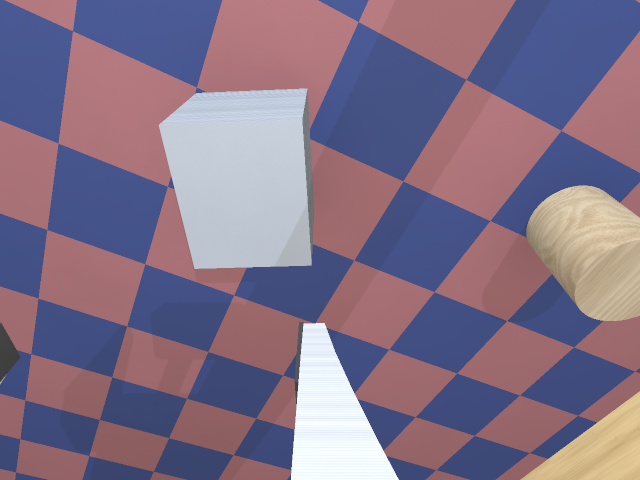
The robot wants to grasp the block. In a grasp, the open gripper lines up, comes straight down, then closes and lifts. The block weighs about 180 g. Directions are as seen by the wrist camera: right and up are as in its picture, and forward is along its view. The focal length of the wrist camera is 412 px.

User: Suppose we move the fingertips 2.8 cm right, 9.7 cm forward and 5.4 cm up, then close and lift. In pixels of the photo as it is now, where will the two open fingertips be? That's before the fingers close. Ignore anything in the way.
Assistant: (221, 177) and (367, 176)

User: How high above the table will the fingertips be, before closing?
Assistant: 2.8 cm

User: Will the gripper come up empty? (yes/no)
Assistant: yes
